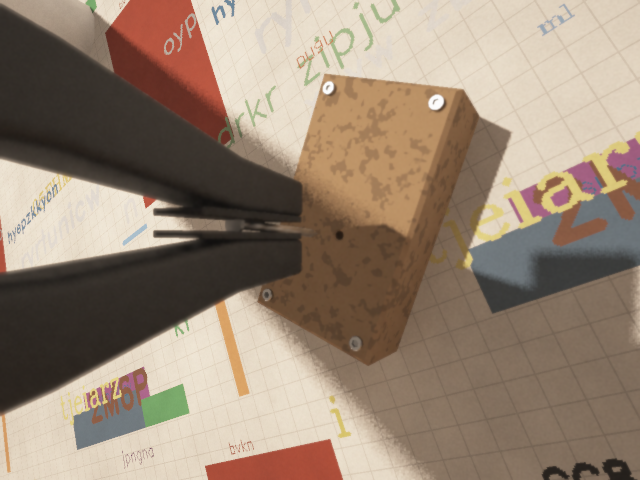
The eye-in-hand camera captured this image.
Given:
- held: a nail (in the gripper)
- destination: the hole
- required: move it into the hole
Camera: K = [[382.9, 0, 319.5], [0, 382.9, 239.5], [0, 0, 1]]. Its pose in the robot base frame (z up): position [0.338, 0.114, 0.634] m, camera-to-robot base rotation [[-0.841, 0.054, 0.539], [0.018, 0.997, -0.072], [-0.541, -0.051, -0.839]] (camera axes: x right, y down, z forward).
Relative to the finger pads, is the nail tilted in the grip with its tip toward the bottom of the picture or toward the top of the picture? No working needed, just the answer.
down
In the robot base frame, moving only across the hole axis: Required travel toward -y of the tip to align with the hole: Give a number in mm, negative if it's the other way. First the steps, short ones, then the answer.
Move toward the bottom of the picture ≈ -0.4 mm, along [0.16, 0.99, 0.00]
Move further from the camera ≈ -1.8 mm, along [0.99, -0.16, 0.00]
y: -0.4 × 0.99 + -1.8 × -0.16 = -0.1 mm
Answer: 0.1
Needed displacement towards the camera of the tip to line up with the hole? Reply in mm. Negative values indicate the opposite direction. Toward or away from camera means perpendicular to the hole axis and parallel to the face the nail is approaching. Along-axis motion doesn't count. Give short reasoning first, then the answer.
Tip at [317, 233], hole at [338, 235]
Gap along the axis ≈ 10.3 mm
Pushed straight in, it lands at [334, 235]
Its miss has a component of 4.6 px further from the camera
Scale that way ≈ 2.59 px/mm
Offset = 4.6 / 2.59 = 1.8 mm
Answer: 1.8
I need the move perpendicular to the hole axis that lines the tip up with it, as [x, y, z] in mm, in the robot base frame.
[-1.8, -0.1, 0.0]
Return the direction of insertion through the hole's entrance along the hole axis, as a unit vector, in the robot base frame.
[0.00, 0.00, -1.00]
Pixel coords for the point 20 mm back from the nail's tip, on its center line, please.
[276, 228]
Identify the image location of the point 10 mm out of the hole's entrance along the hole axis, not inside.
[322, 233]
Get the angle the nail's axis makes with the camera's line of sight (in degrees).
33
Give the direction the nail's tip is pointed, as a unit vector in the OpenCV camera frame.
[0.54, 0.05, 0.84]
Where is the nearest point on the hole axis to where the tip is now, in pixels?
[321, 233]
